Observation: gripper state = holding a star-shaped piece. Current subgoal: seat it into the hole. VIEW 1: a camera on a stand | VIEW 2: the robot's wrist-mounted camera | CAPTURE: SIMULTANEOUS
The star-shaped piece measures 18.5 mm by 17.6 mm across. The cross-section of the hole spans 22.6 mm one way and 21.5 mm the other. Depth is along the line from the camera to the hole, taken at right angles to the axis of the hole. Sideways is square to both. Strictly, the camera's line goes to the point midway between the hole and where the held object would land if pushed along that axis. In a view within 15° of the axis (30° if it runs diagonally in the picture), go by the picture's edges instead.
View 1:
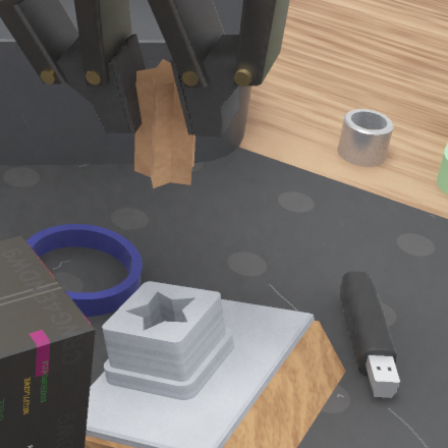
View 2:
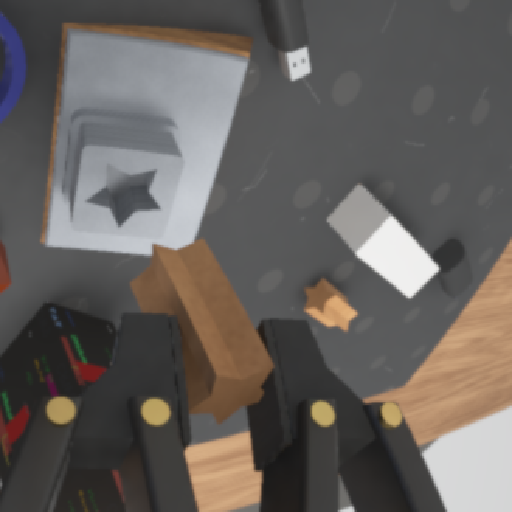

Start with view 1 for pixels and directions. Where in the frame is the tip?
(166, 173)
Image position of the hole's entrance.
(161, 310)
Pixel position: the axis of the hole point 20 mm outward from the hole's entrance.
(151, 254)
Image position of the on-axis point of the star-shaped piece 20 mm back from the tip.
(168, 114)
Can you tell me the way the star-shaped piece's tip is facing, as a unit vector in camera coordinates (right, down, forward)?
[-0.01, 0.87, 0.50]
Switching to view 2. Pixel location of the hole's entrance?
(126, 194)
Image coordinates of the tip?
(171, 268)
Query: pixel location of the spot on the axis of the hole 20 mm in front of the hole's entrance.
(135, 239)
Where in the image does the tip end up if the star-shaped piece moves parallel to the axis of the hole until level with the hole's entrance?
(144, 164)
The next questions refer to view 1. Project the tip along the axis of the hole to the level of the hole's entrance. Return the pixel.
(186, 294)
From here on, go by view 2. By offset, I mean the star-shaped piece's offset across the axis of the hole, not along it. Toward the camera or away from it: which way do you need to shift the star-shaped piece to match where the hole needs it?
Away
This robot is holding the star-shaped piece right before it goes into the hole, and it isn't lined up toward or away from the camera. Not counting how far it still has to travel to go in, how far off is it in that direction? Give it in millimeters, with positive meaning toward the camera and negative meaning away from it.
+9 mm
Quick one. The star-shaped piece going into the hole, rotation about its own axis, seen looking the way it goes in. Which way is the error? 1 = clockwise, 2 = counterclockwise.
2
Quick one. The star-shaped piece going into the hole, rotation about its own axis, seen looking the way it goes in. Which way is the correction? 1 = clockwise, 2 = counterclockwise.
1
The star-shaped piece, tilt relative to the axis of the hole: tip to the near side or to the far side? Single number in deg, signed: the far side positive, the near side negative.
-5
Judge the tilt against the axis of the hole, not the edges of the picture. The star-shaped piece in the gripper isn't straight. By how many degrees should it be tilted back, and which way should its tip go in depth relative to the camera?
5°, tip away from the camera
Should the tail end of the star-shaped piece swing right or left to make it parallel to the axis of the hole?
left
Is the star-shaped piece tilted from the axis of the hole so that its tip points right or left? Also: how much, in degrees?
11 deg left
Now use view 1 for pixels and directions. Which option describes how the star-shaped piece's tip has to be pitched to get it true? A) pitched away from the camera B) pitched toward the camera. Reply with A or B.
B
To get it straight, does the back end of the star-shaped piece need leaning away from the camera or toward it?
Away from the camera
